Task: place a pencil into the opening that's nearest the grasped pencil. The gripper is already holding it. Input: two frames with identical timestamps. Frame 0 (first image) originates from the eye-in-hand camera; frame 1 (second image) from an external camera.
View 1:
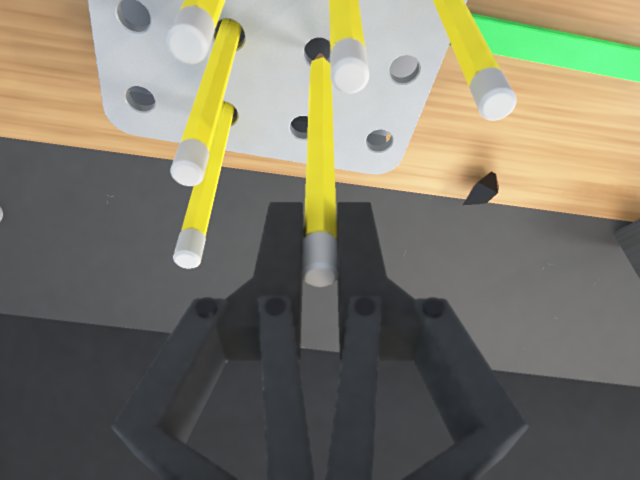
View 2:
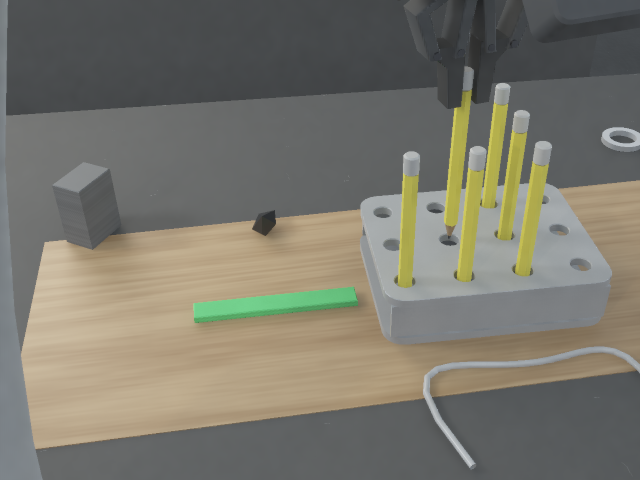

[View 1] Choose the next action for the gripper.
It's lined up and straight, so push it straight in.
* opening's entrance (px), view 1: (319, 53)
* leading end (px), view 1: (320, 53)
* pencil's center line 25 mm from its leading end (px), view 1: (320, 81)
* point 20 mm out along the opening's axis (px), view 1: (318, 75)
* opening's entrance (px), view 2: (449, 239)
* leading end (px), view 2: (449, 238)
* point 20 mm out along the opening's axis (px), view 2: (451, 215)
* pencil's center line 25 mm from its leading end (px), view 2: (451, 209)
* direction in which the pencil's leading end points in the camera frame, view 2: [0.02, 0.80, 0.60]
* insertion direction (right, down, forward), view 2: [0.02, 0.80, 0.60]
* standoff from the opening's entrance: 0.0012 m
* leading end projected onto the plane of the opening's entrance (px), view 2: (448, 240)
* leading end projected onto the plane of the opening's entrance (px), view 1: (320, 52)
